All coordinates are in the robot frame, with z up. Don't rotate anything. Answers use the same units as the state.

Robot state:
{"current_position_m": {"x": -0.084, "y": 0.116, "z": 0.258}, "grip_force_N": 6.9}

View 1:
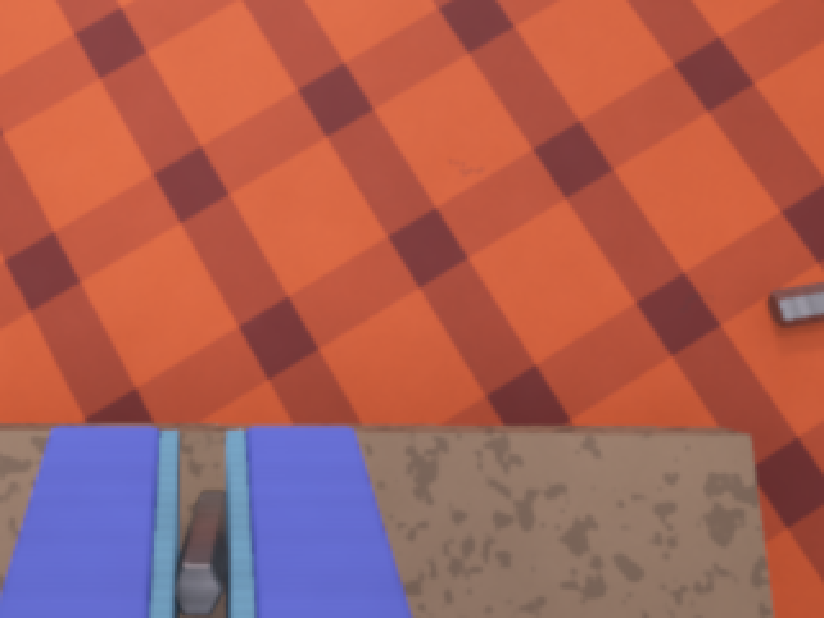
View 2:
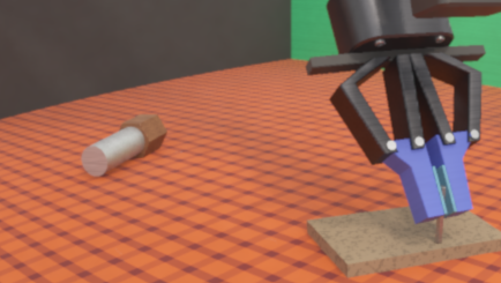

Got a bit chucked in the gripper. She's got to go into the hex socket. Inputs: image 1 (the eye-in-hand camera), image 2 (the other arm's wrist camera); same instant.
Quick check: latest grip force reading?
6.9 N
